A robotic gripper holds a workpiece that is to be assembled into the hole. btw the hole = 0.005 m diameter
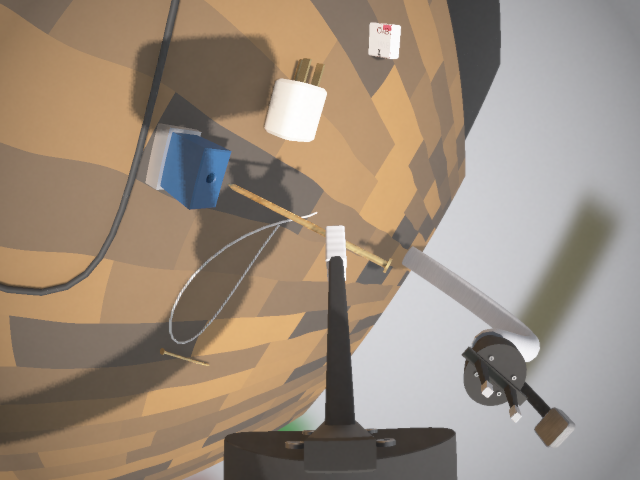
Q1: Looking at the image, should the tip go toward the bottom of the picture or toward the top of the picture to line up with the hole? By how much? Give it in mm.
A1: 1.9 mm down
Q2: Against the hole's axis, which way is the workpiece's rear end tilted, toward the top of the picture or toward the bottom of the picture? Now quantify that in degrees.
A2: 3° up
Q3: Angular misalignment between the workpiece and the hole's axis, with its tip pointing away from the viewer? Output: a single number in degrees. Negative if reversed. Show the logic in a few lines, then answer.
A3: Tip at (227, 183)
50 mm back along its center line: (319, 230)
If it were straight, that would be at (312, 234)
The difference has a component of 5.3 px away from the viewer
At about 0.95 px/mm, that's 5.3 / 0.95 = 5.6 mm
Its rear end leans asin(5.6 / 50) = 6° that way, so its tip points toward the viewer
=> -6
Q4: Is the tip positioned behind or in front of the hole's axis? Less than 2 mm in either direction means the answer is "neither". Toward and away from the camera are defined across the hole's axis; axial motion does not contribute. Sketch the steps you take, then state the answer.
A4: Tip at (227, 183), hole at (211, 178)
Gap along the axis ≈ 8.3 mm
Pushed straight in, it lands at (217, 177)
Its miss has a component of 4.5 px away from the viewer
Scale that way ≈ 1.45 px/mm
Offset = 4.5 / 1.45 = 3.1 mm
=> behind
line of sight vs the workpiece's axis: 54°
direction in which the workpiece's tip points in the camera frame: [-0.86, -0.45, 0.24]
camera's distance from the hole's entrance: 13.4 cm
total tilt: 7°
